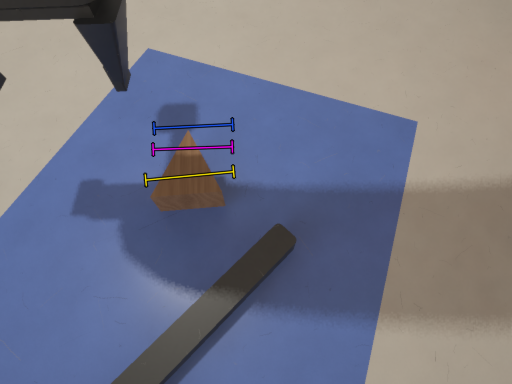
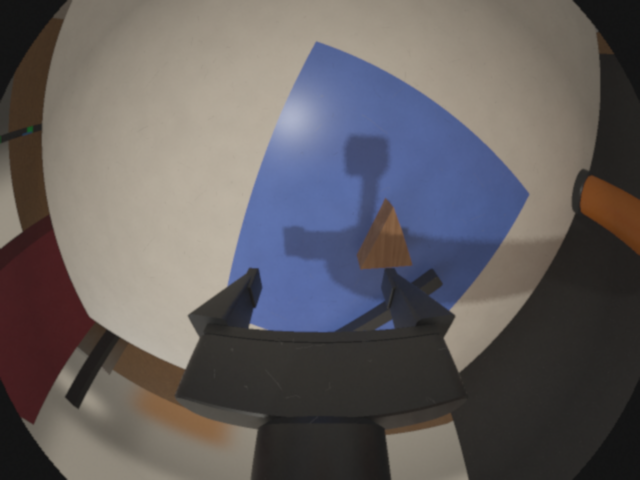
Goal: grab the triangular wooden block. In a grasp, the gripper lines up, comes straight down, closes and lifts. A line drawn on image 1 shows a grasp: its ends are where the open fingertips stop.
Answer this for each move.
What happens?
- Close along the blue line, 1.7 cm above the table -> The fingers miss it, and close on air.
